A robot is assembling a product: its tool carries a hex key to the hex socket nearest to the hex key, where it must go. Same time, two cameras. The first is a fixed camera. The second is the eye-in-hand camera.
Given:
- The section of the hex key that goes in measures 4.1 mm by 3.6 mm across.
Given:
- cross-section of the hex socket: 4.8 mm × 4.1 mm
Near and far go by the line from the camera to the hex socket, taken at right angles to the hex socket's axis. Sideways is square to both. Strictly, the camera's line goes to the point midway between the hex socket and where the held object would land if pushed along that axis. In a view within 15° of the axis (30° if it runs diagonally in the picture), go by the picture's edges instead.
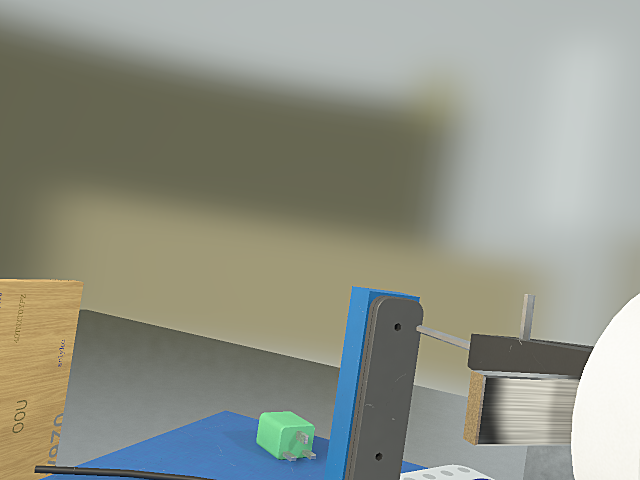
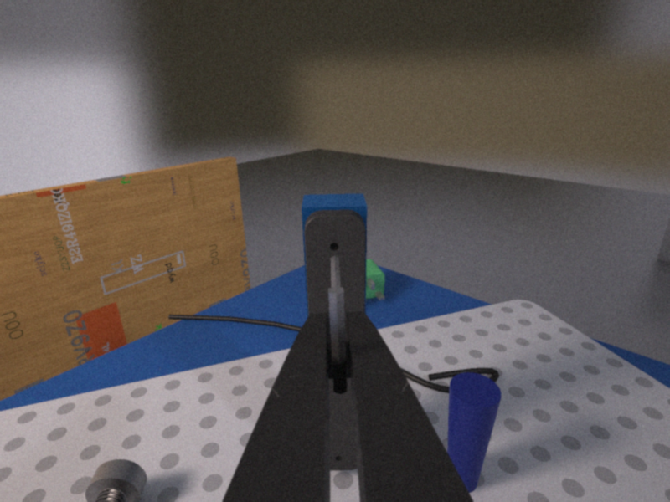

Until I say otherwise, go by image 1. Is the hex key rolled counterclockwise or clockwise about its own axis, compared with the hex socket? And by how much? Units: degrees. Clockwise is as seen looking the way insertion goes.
Hard to tell from this view: probably between 20.0° clockwise and 10.0° counterclockwise. A closer look or another angle would help.
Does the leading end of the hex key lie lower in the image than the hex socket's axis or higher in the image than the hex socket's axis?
higher
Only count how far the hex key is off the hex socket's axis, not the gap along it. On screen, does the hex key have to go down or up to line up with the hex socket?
Down
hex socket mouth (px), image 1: (397, 327)
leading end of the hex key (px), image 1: (419, 328)
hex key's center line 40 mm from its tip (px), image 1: (464, 344)
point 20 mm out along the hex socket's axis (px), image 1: (416, 333)
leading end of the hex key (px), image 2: (334, 259)
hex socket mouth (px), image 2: (334, 246)
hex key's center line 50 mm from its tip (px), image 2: (337, 322)
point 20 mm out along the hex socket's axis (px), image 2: (334, 263)
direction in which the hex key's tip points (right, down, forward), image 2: [-0.02, -0.39, 0.92]
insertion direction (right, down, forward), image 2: [-0.02, -0.39, 0.92]
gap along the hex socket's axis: 23 mm
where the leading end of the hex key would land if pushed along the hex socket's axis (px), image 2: (333, 240)
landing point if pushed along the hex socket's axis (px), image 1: (398, 321)
